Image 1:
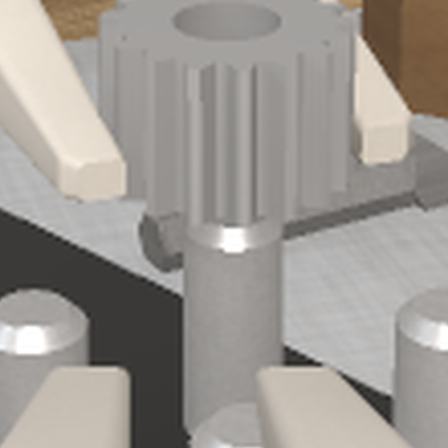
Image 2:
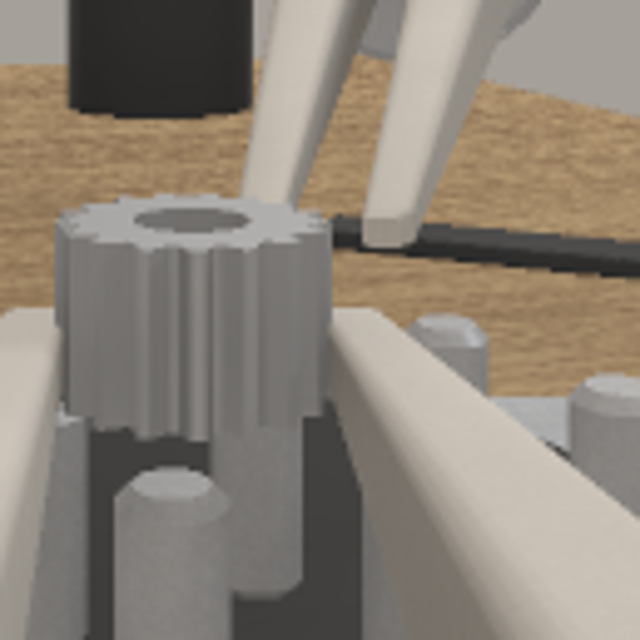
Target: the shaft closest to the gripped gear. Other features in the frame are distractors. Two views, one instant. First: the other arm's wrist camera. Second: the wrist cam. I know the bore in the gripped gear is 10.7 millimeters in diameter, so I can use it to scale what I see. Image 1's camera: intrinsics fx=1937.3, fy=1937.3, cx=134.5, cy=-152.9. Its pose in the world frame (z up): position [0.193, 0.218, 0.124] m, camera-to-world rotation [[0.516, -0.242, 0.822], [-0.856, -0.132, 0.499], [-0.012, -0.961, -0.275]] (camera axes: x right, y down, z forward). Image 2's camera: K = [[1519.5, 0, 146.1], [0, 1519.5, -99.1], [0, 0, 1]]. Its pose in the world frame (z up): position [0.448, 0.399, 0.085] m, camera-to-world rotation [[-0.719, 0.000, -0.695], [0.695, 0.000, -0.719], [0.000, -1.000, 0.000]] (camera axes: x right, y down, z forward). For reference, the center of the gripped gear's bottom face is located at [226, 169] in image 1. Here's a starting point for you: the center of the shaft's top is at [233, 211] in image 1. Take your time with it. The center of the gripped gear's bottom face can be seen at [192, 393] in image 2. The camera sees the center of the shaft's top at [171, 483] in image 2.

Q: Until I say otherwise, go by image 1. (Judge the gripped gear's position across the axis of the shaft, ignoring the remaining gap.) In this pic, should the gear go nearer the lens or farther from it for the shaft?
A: Farther
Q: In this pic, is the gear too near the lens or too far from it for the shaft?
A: Too near
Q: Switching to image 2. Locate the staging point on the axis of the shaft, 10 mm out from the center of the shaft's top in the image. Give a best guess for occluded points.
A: [171, 371]
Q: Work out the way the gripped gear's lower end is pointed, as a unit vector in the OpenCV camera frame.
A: [0.00, 1.00, 0.00]
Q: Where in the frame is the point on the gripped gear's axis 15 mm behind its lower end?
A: [192, 229]
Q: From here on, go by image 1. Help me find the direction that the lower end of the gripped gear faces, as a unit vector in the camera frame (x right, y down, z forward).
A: [0.01, 0.96, 0.28]
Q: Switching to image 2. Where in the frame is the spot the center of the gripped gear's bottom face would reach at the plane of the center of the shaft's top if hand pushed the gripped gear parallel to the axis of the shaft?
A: [192, 467]
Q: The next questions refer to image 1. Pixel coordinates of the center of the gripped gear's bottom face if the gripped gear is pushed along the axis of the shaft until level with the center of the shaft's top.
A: [226, 230]
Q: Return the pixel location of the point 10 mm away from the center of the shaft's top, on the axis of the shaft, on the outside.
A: [233, 122]
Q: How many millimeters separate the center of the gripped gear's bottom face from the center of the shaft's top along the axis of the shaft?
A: 7 mm
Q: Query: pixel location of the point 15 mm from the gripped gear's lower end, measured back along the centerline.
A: [226, 29]
